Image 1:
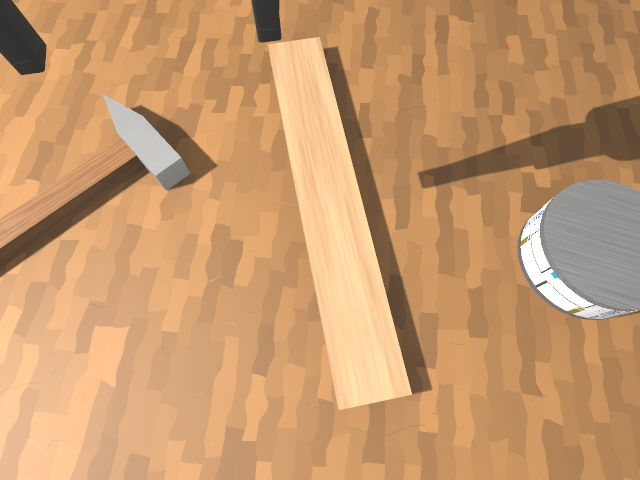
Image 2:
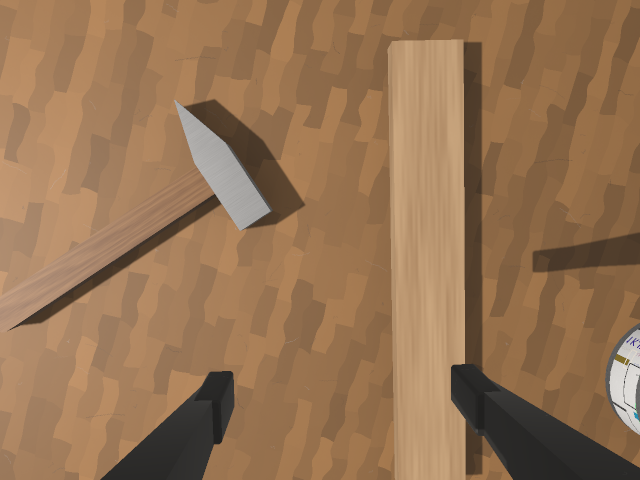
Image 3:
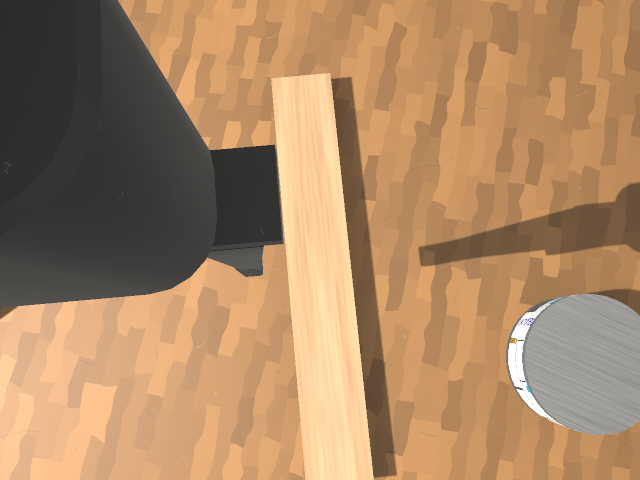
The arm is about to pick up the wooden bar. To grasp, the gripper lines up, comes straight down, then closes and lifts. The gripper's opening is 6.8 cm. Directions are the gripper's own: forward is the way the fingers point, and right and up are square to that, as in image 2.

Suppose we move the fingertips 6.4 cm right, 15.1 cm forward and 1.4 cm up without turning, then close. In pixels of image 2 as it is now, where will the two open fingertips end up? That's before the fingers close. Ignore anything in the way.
(373, 272) and (481, 269)

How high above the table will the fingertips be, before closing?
1.2 cm

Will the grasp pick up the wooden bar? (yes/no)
yes
